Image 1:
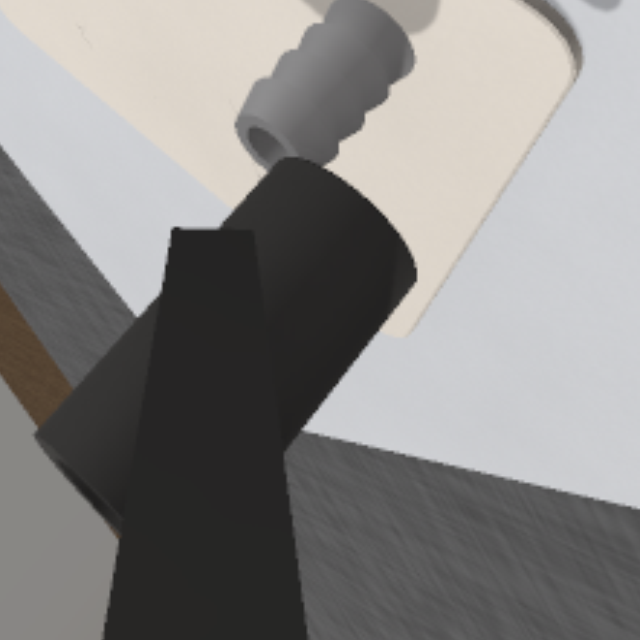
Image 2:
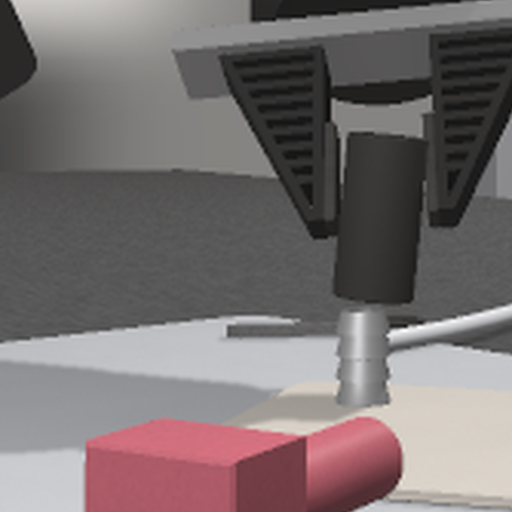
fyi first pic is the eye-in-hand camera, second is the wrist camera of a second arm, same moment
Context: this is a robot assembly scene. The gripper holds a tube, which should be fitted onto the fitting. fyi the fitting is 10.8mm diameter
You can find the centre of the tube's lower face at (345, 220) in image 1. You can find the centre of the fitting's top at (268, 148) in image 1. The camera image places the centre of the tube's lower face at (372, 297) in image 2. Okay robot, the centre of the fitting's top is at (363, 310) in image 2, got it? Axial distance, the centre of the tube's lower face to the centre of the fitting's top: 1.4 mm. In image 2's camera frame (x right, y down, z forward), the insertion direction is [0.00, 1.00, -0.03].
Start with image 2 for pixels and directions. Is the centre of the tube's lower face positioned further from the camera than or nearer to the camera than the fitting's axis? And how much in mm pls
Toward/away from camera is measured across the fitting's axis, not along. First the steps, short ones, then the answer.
Image 2: leading end at (372, 297), fitting at (363, 310)
Image 1: leading end at (345, 220), fitting at (268, 148)
Let g be the gap along the axis, d the offset away from image 2's camera, and s the offset to the right in image 2
s ≈ 1.8 mm
In image 2 it looks 2.6 mm out along the axis: 0.99 g + 0.13 d = 2.6
In image 1 it looks 9.6 mm across the axis (right is positive): 0.88 d + 0.48 s = 9.6
Solving: g = 1.3 mm, d = 9.9 mm
Final answer: further, 9.9 mm

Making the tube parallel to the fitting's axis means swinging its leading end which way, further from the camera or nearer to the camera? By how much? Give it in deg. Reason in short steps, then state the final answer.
If it were straight, the tube would be seen about 83° from end-on
It's seen about 81° from end-on
Its back end leans 83 - 81 = 2° nearer to the camera, so its leading end points further from the camera
Final answer: nearer, 2°

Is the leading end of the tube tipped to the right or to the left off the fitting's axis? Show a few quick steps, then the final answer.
Leading end at (372, 297)
30 mm back along its center line: (387, 147)
If it were straight, that would be at (373, 146)
The difference has a component of 14.0 px to the right
At about 5.0 px/mm, that's 14.0 / 5.0 = 2.8 mm
Its back end leans asin(2.8 / 30) = 5° that way, so its leading end points to the left
Final answer: left
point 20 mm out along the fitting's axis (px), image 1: (130, 298)
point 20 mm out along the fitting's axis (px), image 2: (363, 206)
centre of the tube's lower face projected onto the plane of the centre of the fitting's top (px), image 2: (372, 303)
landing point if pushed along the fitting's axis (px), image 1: (353, 210)
